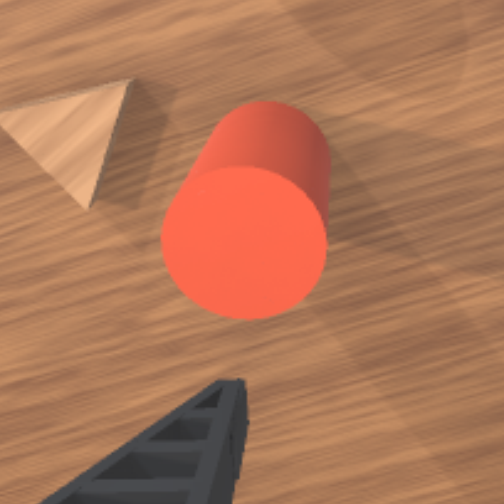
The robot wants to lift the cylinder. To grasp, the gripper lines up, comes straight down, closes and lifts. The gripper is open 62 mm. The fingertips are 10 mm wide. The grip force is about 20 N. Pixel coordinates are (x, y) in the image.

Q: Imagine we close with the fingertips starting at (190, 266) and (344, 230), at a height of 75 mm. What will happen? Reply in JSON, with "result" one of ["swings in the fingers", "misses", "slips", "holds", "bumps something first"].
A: {"result": "holds"}
